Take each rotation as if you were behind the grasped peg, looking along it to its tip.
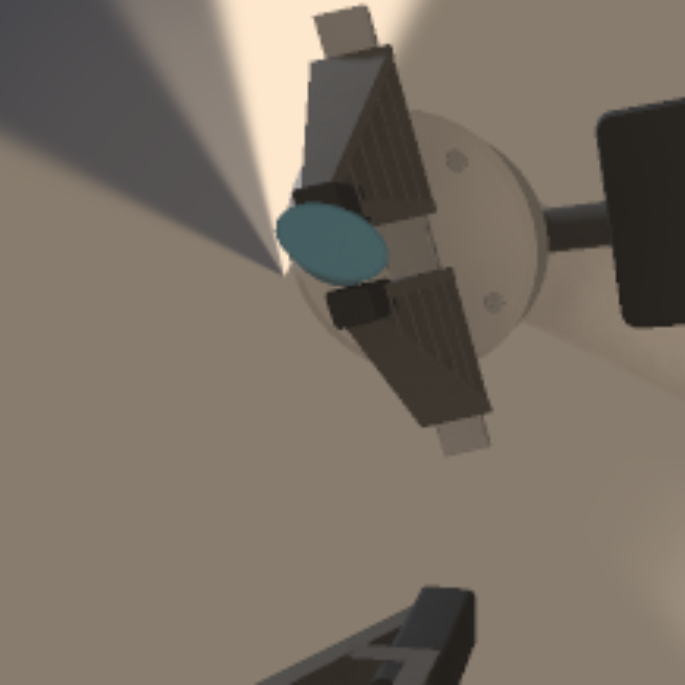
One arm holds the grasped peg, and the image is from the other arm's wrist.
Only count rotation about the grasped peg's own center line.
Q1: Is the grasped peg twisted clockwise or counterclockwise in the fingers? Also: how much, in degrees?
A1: Counterclockwise, 29 deg

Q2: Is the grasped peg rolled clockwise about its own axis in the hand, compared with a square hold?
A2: No
